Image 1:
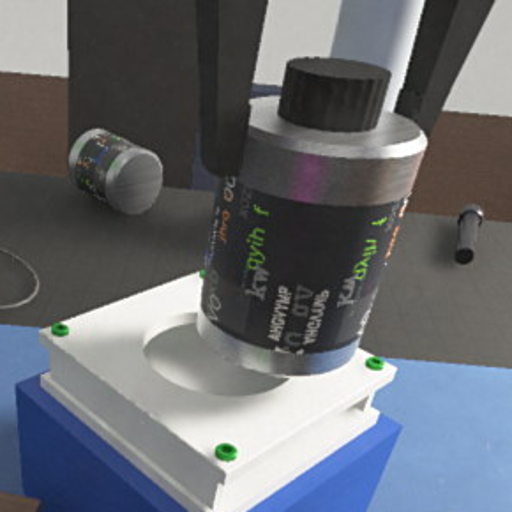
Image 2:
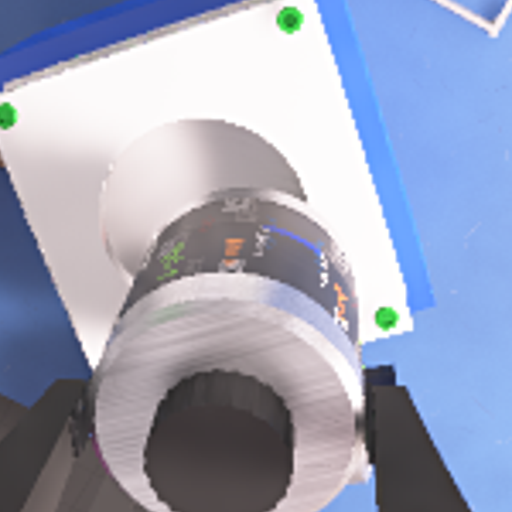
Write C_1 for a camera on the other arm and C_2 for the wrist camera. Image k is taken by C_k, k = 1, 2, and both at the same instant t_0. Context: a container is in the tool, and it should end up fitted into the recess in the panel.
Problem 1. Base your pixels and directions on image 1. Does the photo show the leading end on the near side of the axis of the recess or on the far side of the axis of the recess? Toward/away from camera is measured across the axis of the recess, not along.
near side

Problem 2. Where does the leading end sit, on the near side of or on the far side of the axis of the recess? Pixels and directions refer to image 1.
near side

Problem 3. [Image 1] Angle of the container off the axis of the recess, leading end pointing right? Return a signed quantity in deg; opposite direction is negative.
0

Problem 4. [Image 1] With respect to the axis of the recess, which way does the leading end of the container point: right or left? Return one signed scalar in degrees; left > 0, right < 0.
0
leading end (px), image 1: (274, 335)
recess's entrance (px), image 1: (219, 349)
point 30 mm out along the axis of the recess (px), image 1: (232, 270)
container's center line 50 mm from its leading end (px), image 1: (311, 182)
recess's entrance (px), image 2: (203, 221)
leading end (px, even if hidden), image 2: (249, 285)
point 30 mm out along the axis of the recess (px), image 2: (187, 267)
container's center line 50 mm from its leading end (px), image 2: (231, 387)
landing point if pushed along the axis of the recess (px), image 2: (252, 268)
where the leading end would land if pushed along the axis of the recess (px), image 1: (268, 363)
